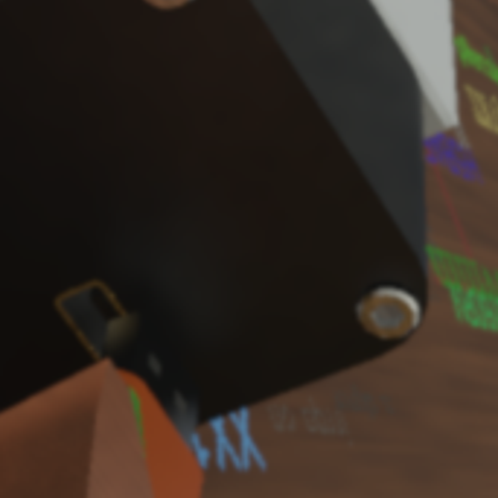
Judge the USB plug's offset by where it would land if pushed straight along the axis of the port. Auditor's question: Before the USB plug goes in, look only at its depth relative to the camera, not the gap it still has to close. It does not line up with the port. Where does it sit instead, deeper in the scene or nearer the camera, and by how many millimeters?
Nearer the camera, 1.3 mm
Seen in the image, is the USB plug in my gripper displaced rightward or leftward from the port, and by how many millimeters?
Rightward, 5.1 mm
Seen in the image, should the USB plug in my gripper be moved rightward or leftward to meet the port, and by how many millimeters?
Leftward, 5.1 mm
